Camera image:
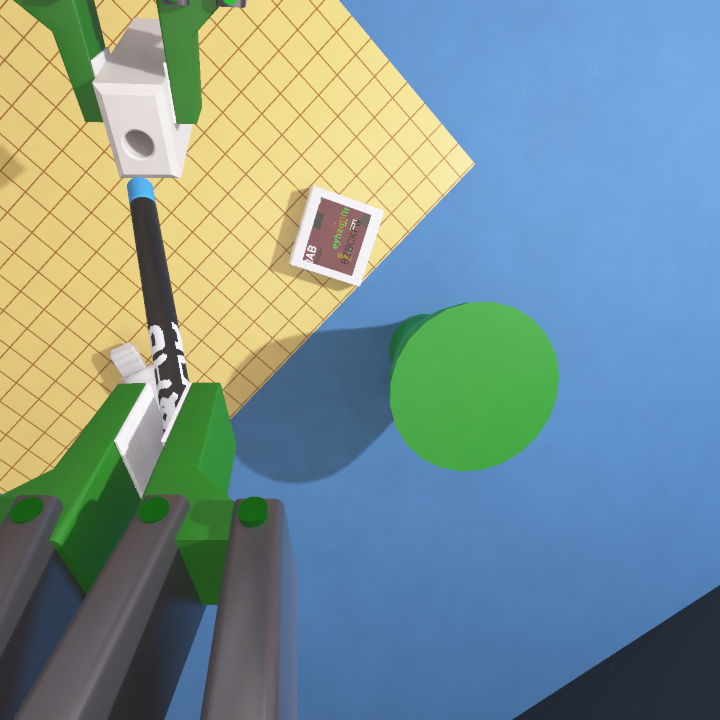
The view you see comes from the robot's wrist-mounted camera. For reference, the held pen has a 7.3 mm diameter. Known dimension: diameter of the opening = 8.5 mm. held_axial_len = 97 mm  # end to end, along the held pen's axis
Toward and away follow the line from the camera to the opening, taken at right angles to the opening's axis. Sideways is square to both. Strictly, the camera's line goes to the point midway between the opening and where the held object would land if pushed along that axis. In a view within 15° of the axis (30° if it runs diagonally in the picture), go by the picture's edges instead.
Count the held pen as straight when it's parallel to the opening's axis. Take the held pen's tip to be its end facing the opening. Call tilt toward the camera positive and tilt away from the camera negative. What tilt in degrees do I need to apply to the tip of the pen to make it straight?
-5°
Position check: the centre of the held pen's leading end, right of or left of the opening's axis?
Right
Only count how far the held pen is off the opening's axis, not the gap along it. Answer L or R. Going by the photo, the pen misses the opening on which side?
R
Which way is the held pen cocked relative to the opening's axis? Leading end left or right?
Left
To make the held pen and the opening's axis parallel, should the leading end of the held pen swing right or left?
Right
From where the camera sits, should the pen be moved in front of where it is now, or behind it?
in front
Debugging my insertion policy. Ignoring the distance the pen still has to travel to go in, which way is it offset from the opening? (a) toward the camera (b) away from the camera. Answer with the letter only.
b
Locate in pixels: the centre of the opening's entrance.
(138,145)
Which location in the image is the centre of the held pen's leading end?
(139,185)
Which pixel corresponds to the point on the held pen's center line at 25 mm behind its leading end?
(149,244)
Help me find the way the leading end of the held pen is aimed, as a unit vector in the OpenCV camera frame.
[-0.32, -0.82, 0.47]
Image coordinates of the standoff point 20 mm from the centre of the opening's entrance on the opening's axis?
(126,176)
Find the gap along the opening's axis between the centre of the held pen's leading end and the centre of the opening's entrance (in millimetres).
10.5 mm
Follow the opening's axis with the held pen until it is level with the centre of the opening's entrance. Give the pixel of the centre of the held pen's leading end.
(145,168)
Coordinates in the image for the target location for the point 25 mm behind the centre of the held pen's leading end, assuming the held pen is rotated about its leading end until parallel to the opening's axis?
(124,230)
